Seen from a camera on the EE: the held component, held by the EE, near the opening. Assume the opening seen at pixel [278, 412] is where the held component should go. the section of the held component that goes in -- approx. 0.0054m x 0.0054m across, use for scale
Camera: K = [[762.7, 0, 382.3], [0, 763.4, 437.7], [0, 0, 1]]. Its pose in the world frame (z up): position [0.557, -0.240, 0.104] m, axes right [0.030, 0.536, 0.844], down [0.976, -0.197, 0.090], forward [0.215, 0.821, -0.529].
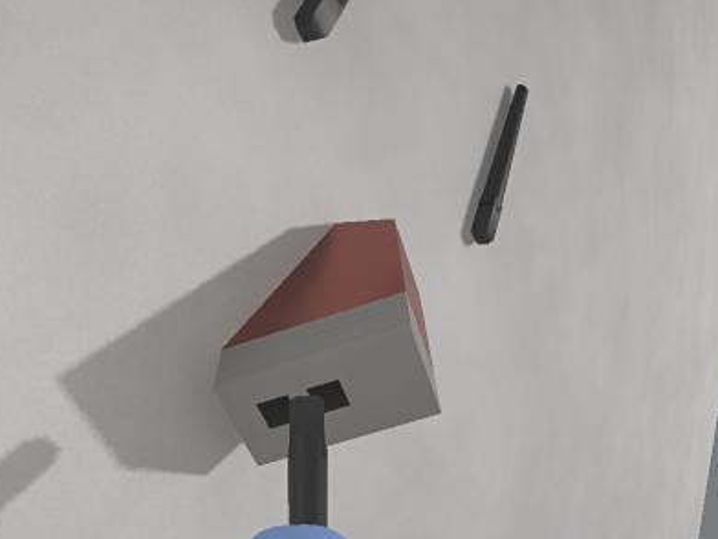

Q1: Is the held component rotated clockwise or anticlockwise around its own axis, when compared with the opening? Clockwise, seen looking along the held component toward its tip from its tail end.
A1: Clockwise
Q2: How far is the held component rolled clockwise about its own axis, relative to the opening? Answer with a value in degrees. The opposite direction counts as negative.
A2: +20
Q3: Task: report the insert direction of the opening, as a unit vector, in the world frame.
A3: [-0.46, 0.73, -0.51]
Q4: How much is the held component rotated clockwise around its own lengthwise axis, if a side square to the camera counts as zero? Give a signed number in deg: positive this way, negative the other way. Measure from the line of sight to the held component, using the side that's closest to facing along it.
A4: -1
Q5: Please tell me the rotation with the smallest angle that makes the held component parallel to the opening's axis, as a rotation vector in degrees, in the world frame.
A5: [1, -4, -6]
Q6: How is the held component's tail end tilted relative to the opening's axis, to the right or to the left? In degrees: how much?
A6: Right, 2°
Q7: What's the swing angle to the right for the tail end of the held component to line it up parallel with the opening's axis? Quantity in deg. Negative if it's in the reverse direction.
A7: -2
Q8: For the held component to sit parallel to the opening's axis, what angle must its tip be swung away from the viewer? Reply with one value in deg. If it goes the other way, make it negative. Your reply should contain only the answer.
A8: +7
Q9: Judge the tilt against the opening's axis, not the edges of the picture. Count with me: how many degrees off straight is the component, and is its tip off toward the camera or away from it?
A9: 7 degrees, toward the camera.
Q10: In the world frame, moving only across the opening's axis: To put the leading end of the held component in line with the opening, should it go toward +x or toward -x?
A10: +x
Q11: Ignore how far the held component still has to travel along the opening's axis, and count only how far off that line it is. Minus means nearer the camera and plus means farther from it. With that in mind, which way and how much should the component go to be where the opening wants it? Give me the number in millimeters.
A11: +10.1 mm
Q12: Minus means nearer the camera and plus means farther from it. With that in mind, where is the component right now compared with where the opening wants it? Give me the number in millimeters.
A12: -10.1 mm
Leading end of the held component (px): (307, 402)
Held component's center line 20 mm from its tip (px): (307, 498)
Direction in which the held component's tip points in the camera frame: [-0.07, -0.73, 0.68]
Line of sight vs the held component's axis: 44°
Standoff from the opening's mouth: 10.0 mm
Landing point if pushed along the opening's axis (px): (308, 368)
